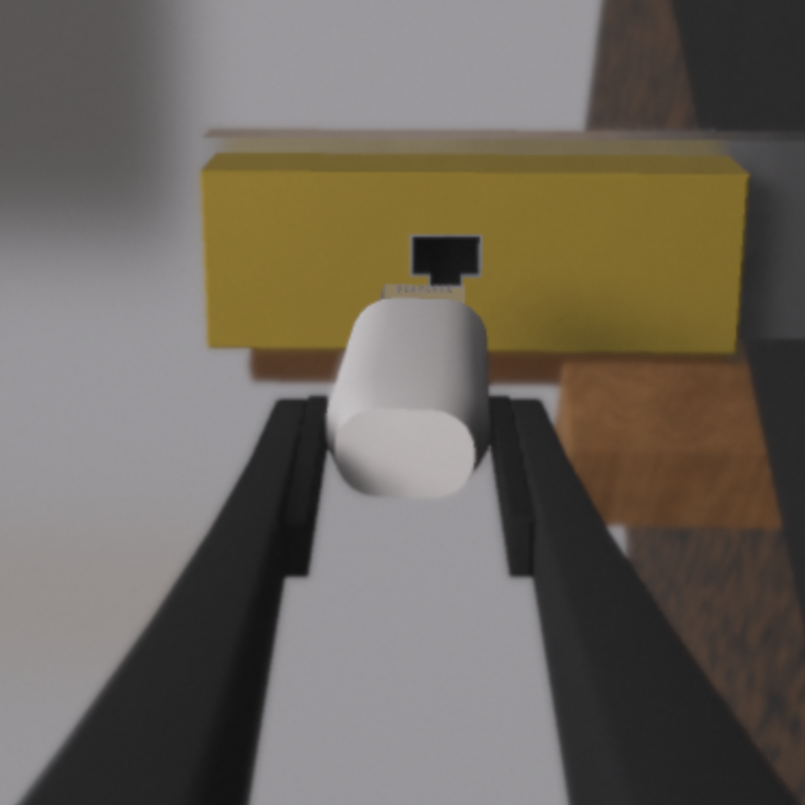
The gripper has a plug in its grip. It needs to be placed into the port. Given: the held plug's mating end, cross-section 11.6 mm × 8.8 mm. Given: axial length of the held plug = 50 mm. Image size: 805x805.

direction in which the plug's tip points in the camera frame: [0.05, -0.19, 0.98]
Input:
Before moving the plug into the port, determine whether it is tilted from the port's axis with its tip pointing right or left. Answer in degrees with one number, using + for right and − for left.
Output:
1
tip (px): (424,306)
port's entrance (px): (445,255)
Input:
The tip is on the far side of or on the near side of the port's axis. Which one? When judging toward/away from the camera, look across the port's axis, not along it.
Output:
near side
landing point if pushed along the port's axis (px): (428,225)
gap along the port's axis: 43 mm
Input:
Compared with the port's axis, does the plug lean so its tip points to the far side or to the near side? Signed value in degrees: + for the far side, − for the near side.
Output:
2
